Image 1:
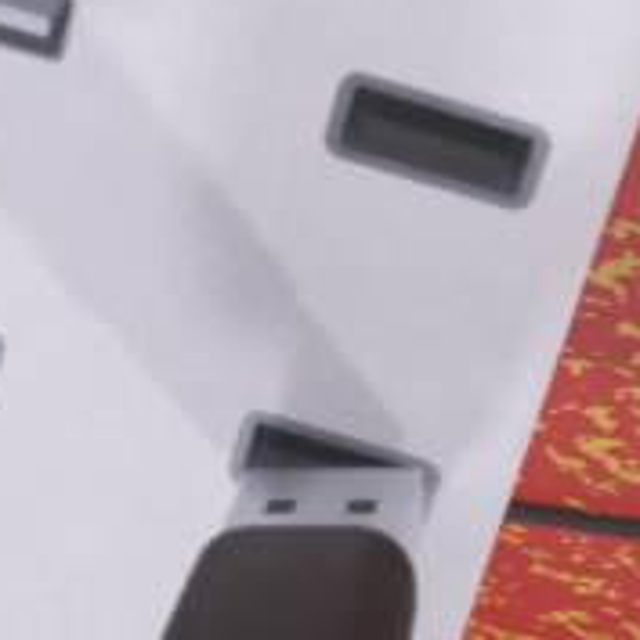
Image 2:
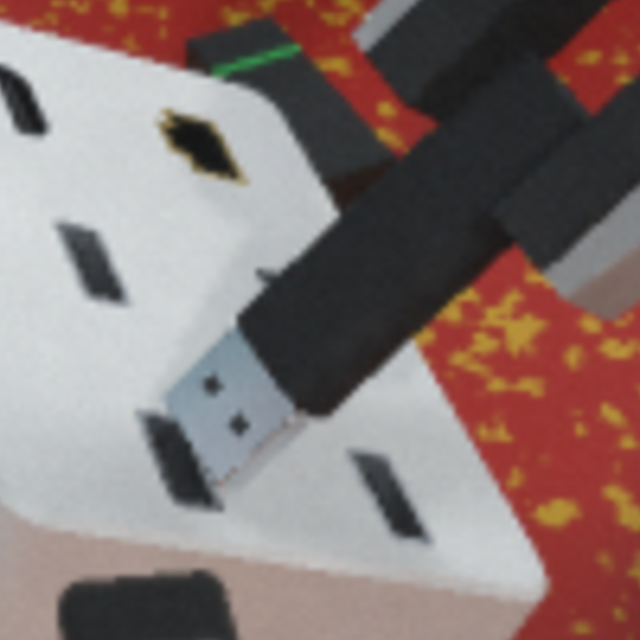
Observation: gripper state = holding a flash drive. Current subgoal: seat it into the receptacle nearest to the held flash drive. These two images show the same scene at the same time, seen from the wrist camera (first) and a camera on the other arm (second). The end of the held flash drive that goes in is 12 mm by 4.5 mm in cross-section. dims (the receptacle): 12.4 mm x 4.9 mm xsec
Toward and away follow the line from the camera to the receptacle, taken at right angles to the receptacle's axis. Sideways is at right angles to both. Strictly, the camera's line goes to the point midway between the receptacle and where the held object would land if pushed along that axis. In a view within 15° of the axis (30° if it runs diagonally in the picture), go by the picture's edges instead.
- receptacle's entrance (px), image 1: [334, 473]
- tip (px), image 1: [334, 500]
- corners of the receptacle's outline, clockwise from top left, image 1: [256, 420], [429, 472], [411, 526], [240, 474]
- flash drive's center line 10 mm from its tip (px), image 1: [310, 575]
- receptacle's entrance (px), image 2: [178, 459]
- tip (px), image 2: [198, 443]
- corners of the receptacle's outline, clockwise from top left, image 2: [140, 413], [178, 420], [217, 506], [177, 500]
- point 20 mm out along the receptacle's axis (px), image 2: [270, 317]
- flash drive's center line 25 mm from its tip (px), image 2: [368, 283]
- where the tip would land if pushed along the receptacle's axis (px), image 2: [185, 464]
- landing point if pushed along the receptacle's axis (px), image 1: [344, 468]

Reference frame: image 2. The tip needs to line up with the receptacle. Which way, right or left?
left

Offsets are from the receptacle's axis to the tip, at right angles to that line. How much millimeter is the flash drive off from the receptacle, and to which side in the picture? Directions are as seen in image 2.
0.9 mm to the right

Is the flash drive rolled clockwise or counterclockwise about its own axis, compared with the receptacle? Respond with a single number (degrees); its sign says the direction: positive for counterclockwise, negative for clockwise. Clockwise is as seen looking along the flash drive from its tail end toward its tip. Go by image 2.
17

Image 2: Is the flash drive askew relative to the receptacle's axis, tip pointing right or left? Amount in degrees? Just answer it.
left, 13°

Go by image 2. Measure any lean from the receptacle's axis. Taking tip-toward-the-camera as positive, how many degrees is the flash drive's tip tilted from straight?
12 degrees

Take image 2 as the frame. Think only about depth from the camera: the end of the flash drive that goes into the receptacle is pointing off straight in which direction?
Toward the camera

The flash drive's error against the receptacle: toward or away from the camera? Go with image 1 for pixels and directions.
Toward

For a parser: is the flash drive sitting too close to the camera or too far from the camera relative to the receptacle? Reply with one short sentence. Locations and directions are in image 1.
It is too close to the camera.
